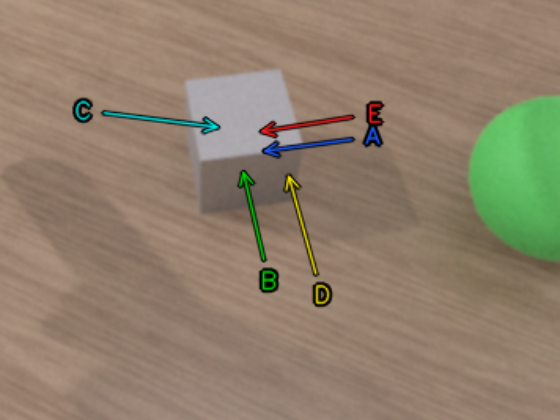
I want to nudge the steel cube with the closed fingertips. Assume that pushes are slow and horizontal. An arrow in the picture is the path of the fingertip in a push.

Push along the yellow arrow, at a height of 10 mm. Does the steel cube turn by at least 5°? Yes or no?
Yes
